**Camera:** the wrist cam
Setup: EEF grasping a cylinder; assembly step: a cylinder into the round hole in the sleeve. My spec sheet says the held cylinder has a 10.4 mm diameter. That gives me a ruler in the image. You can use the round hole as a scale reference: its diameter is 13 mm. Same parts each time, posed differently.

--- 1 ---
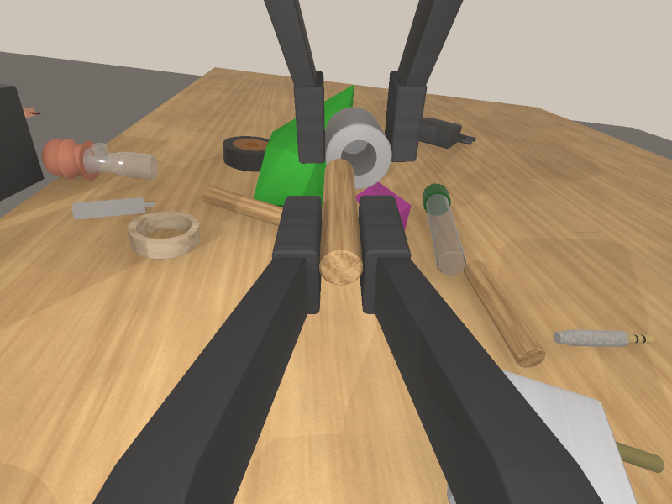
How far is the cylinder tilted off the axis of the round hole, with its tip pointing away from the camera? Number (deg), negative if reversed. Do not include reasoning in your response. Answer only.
-3
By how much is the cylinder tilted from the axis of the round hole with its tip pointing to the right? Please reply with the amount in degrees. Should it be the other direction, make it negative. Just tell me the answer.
3
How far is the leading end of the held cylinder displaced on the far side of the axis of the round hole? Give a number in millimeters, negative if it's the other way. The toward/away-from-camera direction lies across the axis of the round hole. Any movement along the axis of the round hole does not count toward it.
2.7
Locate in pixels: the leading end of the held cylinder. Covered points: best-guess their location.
(339, 172)
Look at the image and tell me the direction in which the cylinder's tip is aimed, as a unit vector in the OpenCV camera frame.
[0.00, -0.58, 0.82]

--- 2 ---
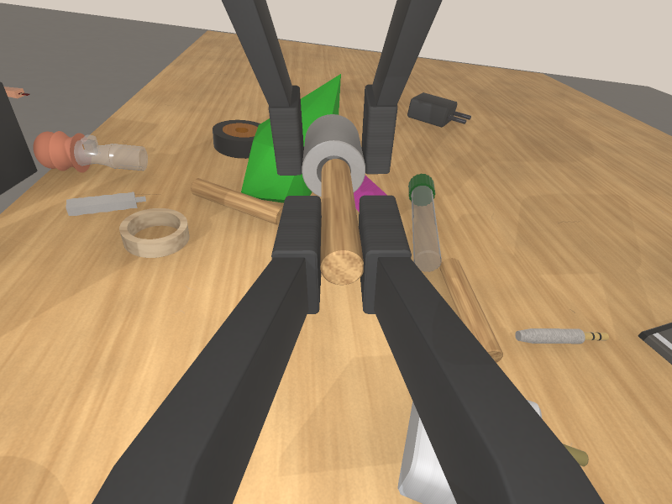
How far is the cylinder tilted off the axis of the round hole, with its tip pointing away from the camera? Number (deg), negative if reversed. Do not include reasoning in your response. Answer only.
2
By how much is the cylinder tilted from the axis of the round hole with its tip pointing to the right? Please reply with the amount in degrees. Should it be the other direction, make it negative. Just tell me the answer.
0
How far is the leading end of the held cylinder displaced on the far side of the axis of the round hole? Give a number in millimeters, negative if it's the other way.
-2.6
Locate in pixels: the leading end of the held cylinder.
(335, 172)
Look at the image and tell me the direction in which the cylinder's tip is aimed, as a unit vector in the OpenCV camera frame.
[-0.03, -0.58, 0.81]

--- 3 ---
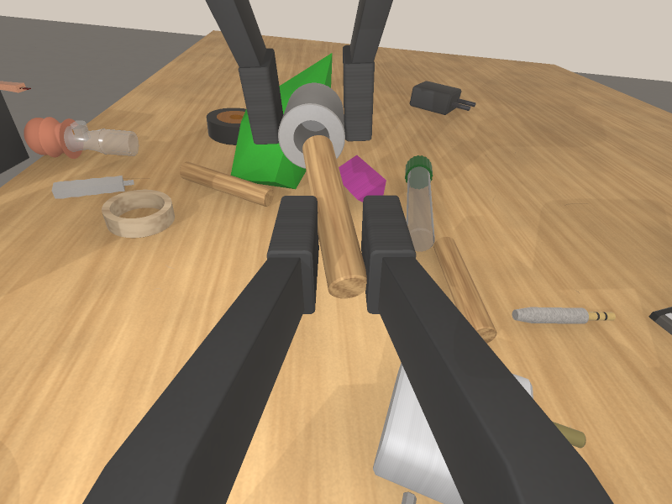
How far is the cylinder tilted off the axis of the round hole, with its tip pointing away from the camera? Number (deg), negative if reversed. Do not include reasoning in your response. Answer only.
-14
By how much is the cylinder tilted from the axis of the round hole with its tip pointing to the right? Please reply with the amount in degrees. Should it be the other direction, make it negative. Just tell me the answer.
-12
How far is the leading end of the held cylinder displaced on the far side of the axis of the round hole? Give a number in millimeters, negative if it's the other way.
-0.4
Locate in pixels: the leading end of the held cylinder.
(317, 147)
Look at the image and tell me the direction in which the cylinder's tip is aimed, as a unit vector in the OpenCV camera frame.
[-0.17, -0.78, 0.60]

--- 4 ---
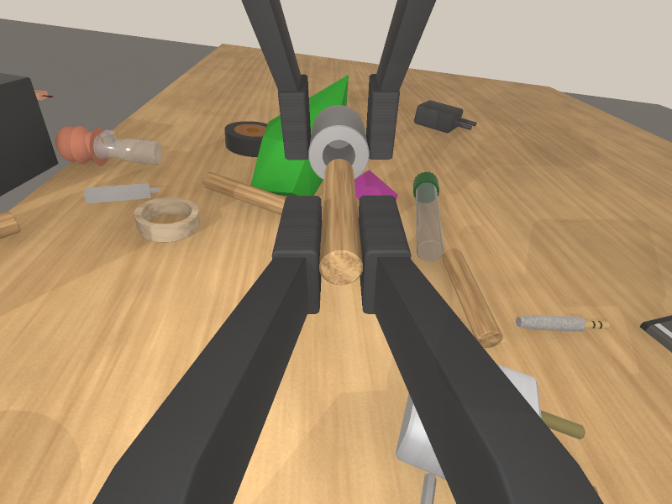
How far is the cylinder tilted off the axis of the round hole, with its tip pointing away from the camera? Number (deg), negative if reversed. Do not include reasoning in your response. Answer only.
0
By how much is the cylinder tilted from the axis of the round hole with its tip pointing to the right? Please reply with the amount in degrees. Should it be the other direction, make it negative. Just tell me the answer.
0
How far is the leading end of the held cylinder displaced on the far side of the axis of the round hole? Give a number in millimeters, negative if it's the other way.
0.0
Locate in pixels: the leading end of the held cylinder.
(339, 172)
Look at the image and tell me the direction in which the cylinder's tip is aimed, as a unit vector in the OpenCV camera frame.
[0.00, -0.58, 0.82]
